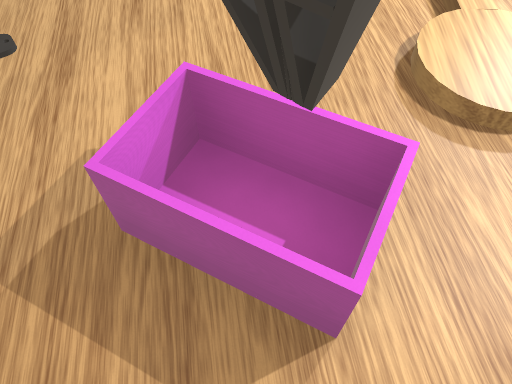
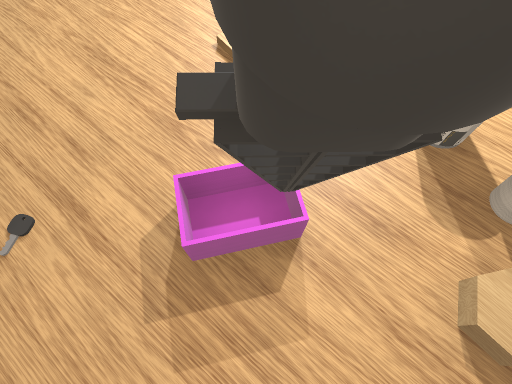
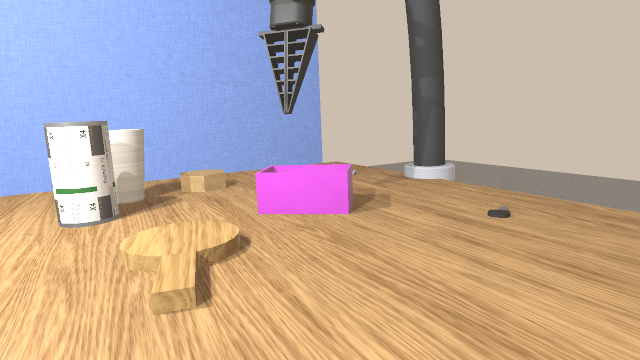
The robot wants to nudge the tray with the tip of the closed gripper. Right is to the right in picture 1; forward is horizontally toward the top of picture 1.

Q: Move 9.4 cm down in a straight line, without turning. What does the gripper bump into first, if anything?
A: The tray
